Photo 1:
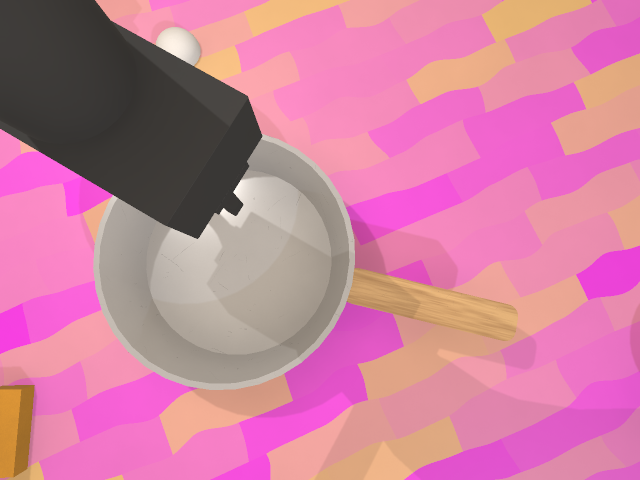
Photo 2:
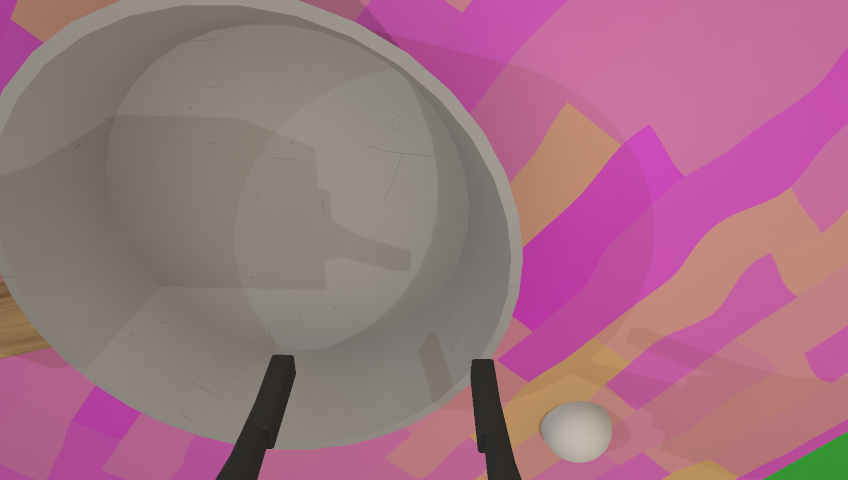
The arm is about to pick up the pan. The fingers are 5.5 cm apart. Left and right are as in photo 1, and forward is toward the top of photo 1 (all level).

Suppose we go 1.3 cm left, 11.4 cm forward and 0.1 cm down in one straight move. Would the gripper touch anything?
No.
